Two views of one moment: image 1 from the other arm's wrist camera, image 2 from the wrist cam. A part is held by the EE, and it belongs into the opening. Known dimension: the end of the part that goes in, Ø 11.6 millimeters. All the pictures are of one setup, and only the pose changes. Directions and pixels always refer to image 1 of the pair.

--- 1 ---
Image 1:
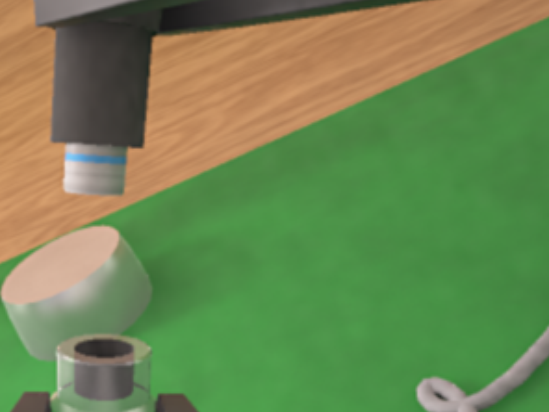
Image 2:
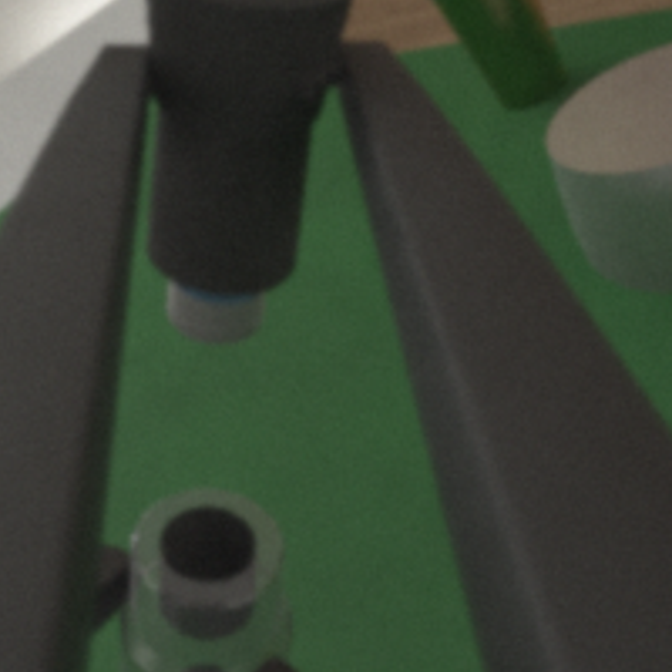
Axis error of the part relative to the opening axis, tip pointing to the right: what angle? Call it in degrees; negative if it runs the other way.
-3.0
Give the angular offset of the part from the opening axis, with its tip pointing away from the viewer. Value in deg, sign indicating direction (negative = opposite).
-2.2
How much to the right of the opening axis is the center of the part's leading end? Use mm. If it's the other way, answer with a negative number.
-2.5

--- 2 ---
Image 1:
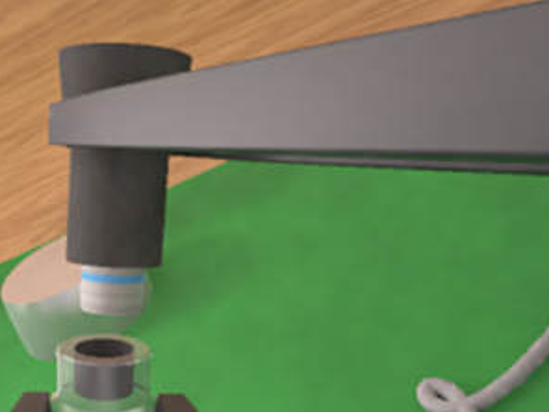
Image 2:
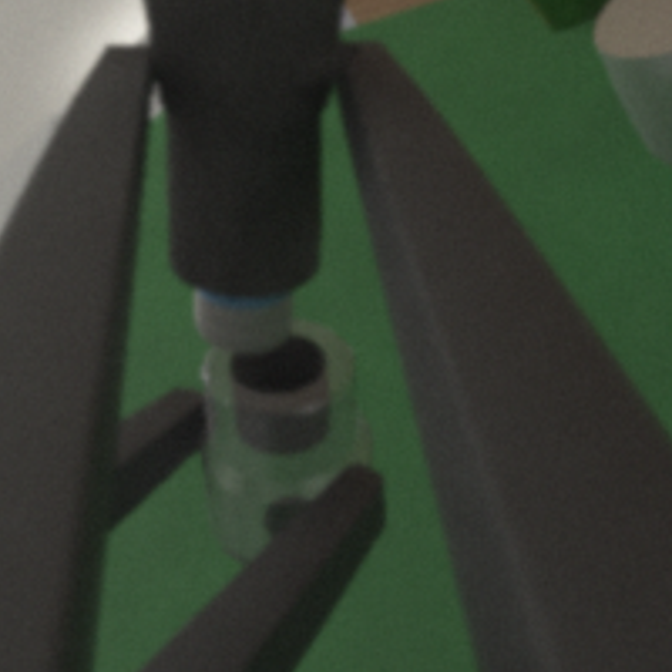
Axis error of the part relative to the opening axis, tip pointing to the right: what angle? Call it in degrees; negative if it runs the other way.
-1.9
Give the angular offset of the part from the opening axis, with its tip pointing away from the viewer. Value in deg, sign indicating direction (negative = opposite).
-5.3
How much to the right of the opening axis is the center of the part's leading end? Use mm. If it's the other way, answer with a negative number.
1.1

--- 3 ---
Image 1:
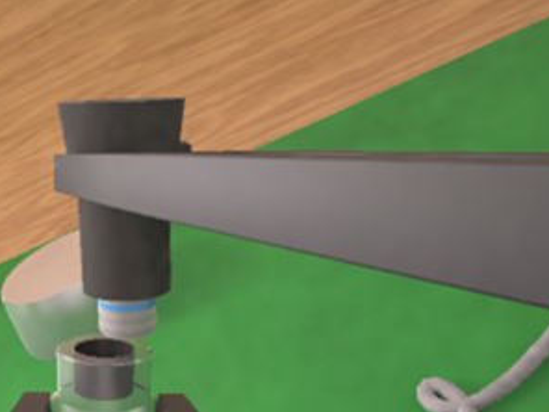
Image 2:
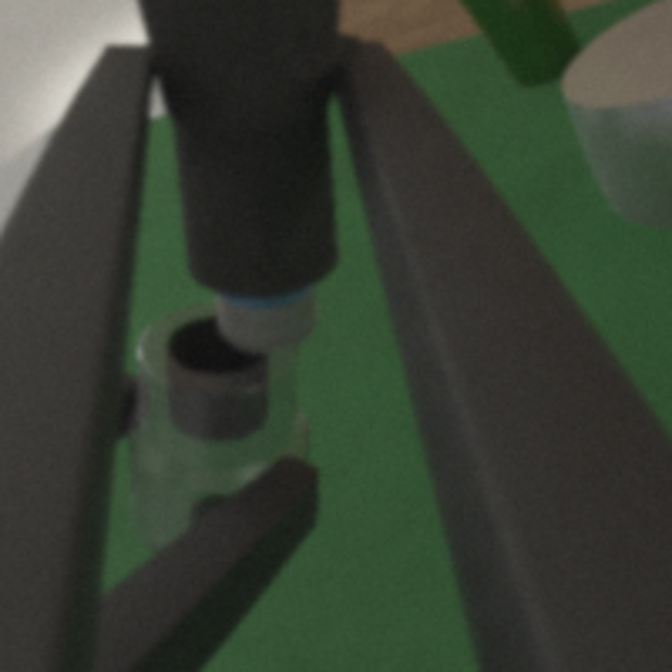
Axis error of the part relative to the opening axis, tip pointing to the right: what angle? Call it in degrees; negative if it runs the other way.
3.3
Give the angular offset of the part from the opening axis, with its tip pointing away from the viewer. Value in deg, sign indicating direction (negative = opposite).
3.1
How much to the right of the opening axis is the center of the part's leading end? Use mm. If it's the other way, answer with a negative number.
4.7

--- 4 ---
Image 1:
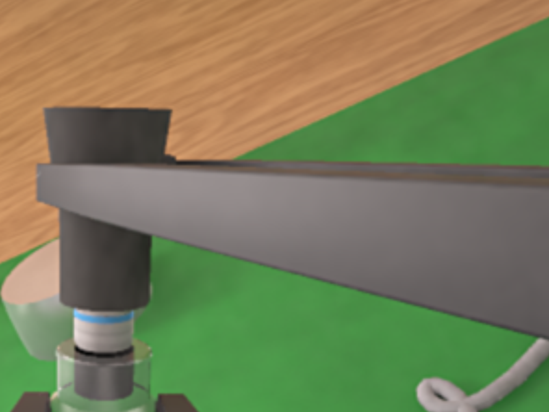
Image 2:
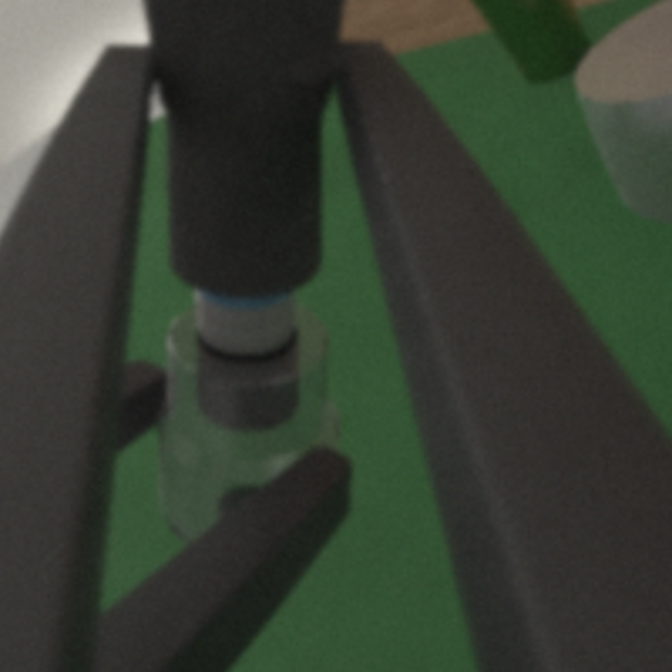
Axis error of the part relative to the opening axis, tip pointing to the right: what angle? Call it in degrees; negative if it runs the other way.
0.1
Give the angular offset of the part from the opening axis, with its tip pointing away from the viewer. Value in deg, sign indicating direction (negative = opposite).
0.0
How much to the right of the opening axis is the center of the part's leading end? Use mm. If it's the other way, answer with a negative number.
-0.2

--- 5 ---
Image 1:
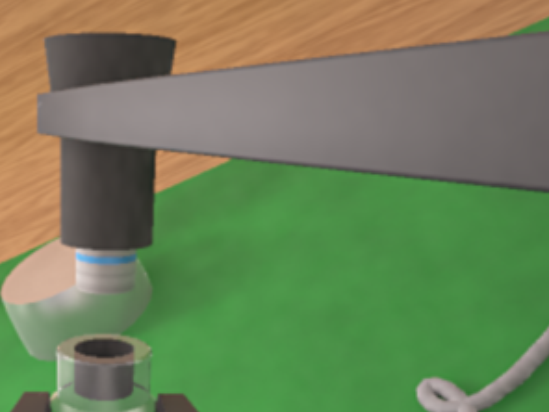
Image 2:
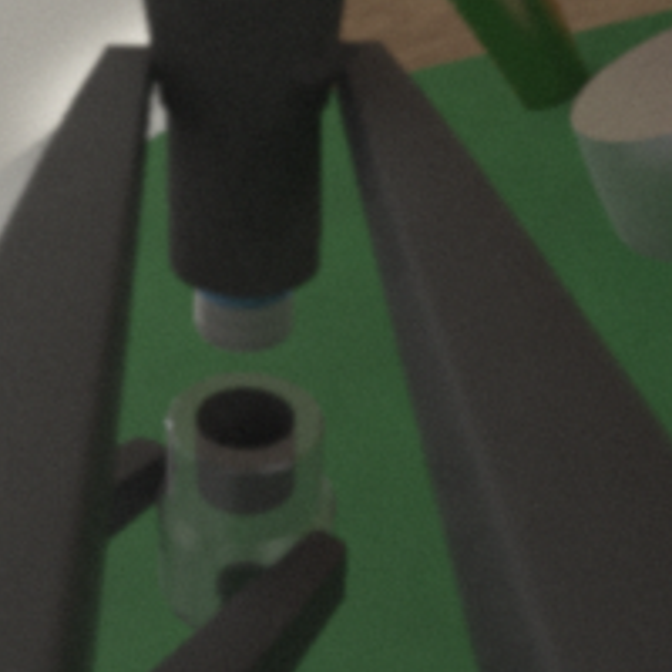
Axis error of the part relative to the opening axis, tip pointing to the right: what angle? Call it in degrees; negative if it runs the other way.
0.0
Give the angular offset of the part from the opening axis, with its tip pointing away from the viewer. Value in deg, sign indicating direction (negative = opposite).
0.0
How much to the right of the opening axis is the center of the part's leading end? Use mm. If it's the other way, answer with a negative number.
0.0
